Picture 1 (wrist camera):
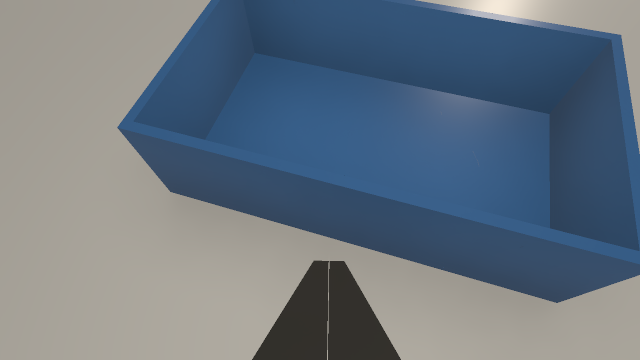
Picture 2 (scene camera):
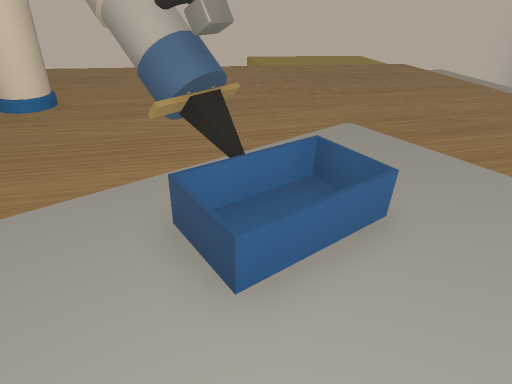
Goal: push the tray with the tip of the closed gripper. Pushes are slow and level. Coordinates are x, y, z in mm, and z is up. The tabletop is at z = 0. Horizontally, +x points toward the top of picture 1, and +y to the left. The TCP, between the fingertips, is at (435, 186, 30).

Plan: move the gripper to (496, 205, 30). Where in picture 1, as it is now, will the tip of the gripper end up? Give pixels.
(281, 123)

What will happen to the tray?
It slides, and turns clockwise by about 20° (seen from above).

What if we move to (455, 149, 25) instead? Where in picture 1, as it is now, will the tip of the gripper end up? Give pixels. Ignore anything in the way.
(428, 219)

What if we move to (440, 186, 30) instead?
(328, 254)
